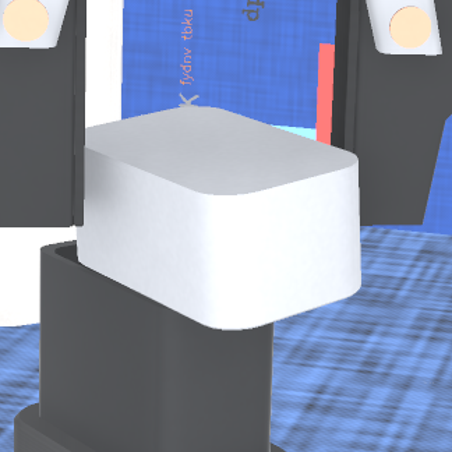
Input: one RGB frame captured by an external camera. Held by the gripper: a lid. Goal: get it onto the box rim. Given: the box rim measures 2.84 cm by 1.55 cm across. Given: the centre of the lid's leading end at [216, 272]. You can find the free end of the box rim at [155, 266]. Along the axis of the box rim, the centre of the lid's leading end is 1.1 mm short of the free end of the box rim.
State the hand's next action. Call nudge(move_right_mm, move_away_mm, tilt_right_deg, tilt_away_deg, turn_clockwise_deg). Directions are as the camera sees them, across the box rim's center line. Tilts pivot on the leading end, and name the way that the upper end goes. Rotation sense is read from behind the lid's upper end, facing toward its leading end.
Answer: nudge(-6.9, 5.5, 4, 3, -1)

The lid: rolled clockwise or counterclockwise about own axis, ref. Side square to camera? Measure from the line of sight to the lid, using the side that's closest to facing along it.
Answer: counterclockwise

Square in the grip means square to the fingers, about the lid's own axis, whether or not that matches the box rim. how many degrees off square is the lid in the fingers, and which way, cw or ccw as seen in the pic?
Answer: 30° ccw

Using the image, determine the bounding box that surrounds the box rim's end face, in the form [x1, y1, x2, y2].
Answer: [32, 228, 283, 311]

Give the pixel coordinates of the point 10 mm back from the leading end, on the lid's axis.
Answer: [212, 188]

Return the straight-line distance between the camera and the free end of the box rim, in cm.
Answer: 20.5 cm

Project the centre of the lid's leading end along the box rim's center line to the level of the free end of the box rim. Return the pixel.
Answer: [216, 281]

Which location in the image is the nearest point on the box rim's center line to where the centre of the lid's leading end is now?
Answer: [155, 257]
